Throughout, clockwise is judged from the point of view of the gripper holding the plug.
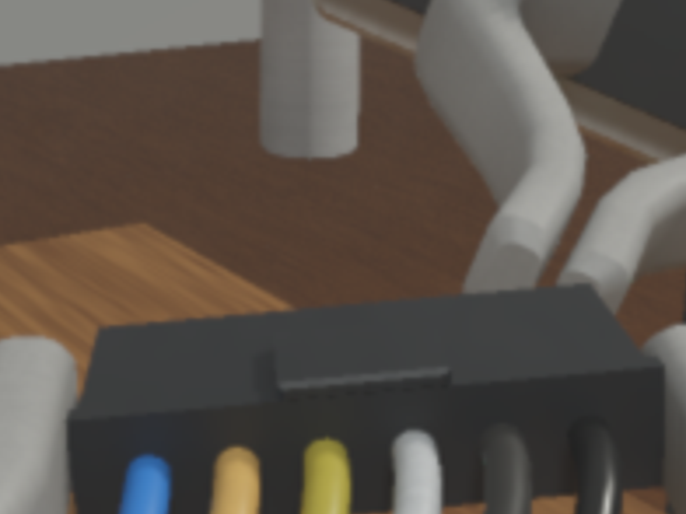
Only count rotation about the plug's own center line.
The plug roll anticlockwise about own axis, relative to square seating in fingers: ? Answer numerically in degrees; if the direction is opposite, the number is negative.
4

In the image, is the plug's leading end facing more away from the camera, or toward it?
Away
